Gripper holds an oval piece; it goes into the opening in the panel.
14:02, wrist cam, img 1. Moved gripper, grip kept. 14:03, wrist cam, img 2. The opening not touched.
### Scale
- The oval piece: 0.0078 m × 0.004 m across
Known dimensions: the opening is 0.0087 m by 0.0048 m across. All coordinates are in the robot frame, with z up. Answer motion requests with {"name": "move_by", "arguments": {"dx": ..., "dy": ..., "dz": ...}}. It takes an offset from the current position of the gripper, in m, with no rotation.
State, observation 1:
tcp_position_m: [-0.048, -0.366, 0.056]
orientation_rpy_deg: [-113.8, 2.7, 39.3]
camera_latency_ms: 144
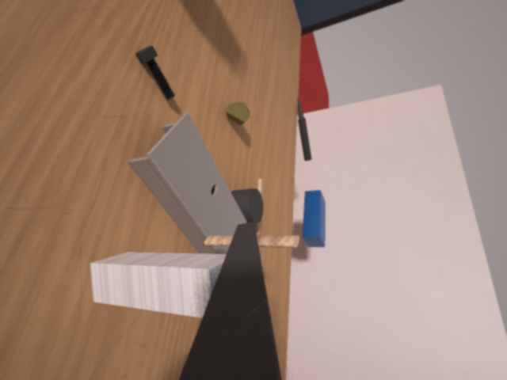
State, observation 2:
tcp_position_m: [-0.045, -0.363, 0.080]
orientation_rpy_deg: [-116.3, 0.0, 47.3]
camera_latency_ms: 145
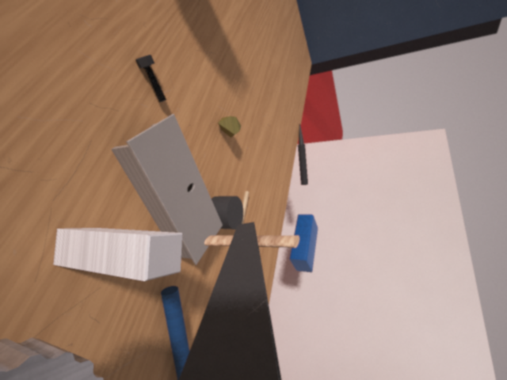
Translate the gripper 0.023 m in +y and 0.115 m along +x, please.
{"name": "move_by", "arguments": {"dx": 0.115, "dy": 0.023, "dz": 0.000}}

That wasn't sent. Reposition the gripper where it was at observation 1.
{"name": "move_by", "arguments": {"dx": -0.003, "dy": -0.003, "dz": -0.024}}

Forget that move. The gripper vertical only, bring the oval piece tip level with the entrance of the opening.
{"name": "move_by", "arguments": {"dx": 0.000, "dy": 0.000, "dz": -0.039}}
